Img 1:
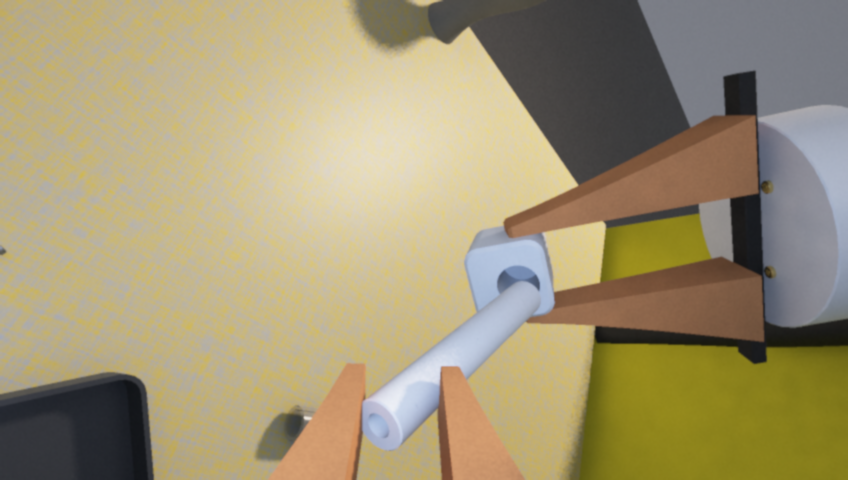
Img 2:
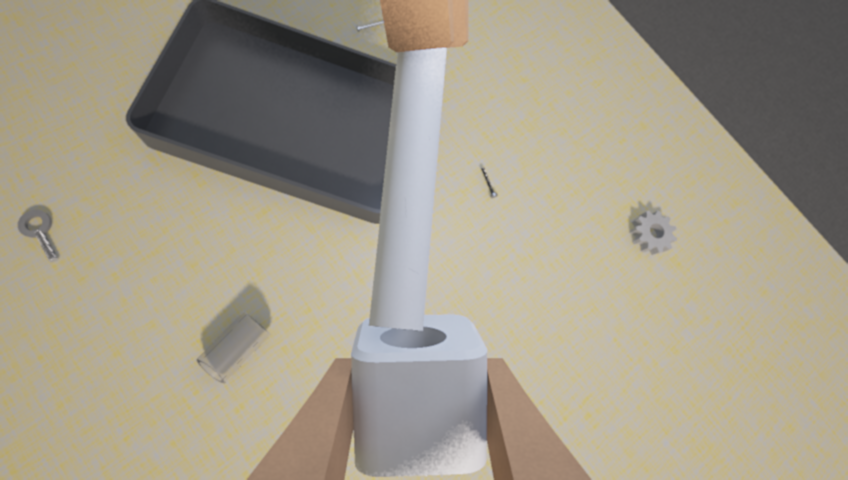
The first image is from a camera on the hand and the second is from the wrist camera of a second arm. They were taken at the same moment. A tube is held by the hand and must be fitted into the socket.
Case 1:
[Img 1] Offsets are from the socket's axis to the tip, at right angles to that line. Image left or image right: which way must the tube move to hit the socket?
Image left
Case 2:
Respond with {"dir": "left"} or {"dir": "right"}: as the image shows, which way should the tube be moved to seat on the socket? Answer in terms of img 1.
{"dir": "left"}
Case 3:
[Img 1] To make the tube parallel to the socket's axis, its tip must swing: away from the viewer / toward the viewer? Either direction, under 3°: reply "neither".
neither
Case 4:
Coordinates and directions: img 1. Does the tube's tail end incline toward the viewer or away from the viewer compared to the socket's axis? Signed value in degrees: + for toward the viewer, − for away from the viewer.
1
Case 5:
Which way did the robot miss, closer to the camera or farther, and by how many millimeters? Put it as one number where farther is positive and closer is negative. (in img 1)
+3.6 mm
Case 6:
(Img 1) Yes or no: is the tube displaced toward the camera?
No
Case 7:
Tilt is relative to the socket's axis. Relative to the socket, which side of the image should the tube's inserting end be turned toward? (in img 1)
Left
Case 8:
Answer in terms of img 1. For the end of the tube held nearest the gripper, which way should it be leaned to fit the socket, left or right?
right
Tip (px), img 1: (524, 297)
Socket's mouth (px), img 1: (518, 285)
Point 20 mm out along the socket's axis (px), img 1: (515, 307)
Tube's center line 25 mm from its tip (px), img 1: (496, 321)
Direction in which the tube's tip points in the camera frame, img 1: [0.56, -0.24, 0.79]
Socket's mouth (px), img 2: (413, 336)
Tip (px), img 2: (395, 328)
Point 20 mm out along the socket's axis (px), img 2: (412, 257)
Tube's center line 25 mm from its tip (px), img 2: (405, 229)
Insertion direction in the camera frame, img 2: [0.01, 0.99, 0.13]
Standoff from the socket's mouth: 2.7 mm
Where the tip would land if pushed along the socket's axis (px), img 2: (395, 339)
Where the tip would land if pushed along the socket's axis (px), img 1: (524, 294)
